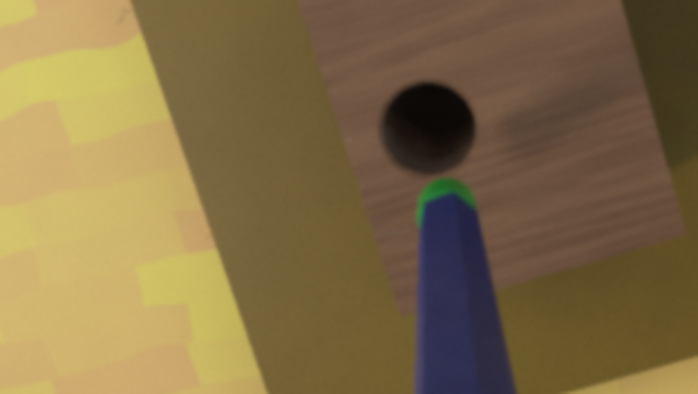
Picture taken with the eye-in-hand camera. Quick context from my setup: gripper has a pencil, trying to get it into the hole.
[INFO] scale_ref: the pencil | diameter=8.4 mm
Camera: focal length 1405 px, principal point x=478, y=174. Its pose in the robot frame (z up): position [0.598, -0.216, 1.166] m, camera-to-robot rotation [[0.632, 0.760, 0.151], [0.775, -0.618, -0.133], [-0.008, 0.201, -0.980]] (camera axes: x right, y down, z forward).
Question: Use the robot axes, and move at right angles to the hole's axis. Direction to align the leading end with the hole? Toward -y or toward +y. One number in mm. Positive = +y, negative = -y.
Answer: 2.0

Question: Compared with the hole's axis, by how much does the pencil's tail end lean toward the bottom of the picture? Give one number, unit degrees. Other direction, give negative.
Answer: -4

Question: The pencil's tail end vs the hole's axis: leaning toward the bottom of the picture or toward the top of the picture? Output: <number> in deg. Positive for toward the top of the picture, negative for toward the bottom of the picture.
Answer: 4

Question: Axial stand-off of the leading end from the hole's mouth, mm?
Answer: Unclear when looking along the axis: roughly 19 to 42 mm. A look from the side would settle it.

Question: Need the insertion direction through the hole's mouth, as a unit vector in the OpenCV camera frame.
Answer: [0.01, -0.20, 0.98]

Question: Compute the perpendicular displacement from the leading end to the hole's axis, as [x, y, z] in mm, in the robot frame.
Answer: [-7.9, 2.0, 0.0]

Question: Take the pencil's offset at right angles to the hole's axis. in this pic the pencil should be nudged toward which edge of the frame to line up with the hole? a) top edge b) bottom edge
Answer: a

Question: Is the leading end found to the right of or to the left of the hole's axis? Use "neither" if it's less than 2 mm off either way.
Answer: Right

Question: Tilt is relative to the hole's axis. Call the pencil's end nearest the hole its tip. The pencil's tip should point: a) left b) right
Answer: b

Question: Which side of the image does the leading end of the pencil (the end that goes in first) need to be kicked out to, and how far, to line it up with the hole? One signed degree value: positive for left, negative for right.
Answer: -3°

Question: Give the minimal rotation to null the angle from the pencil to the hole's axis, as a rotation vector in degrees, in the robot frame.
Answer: [4, 1, 0]

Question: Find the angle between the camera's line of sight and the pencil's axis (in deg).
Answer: 9°

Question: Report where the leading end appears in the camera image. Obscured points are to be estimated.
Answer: x=446, y=205

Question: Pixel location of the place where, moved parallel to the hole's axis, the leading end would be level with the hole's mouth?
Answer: x=450, y=175
